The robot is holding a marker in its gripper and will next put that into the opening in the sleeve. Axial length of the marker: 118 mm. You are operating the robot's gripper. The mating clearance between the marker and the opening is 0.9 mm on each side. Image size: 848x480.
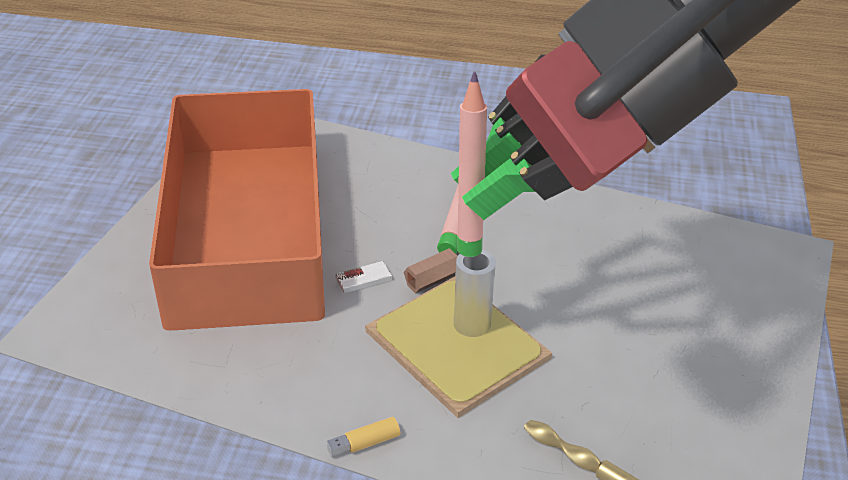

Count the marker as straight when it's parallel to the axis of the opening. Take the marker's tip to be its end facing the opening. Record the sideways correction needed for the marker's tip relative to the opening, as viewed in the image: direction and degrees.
Left, 2°
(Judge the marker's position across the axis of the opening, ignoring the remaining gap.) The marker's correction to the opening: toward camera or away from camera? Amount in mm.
Away from camera, 14 mm.
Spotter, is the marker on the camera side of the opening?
Yes
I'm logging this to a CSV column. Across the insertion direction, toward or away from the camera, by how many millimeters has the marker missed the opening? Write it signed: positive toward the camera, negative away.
14
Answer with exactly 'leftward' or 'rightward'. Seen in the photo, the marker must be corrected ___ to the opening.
rightward
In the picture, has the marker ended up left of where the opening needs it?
Yes
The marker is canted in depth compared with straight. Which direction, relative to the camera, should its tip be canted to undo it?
Away from the camera
